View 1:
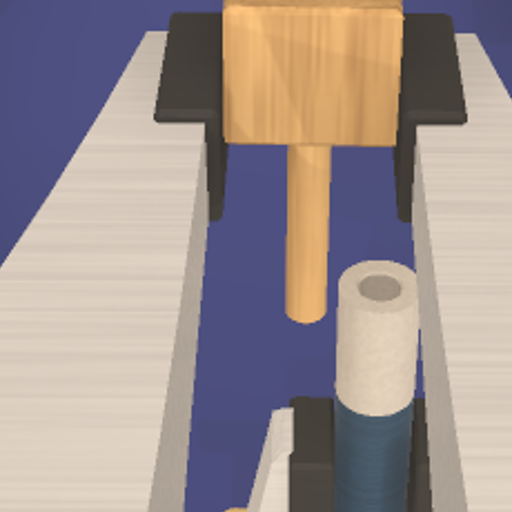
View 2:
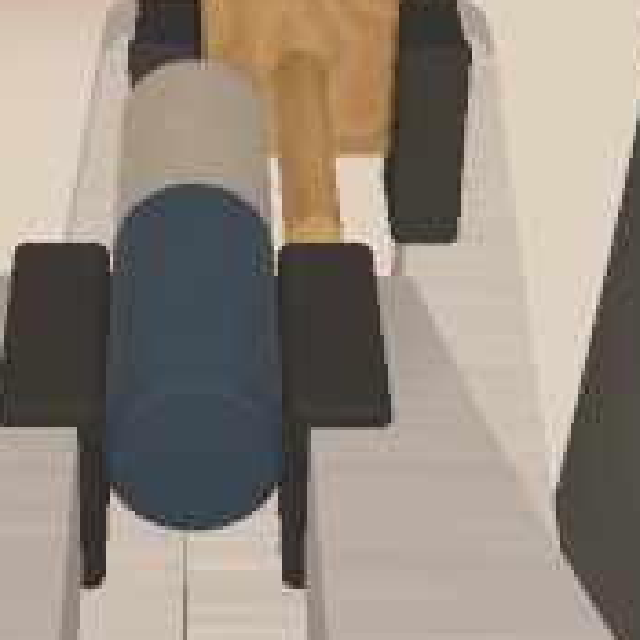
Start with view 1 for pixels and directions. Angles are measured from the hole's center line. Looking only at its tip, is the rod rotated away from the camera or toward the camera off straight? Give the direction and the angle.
Toward the camera, 2°

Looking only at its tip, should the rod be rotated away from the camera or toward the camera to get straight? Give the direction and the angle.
Away from the camera, 2°

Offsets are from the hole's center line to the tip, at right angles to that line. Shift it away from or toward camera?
Away

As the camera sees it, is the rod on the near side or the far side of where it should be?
the near side

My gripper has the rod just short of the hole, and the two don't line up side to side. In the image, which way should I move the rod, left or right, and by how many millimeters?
Right, 8 mm

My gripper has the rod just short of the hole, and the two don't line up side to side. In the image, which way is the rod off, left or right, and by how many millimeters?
Left, 8 mm

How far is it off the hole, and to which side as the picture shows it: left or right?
8 mm to the left
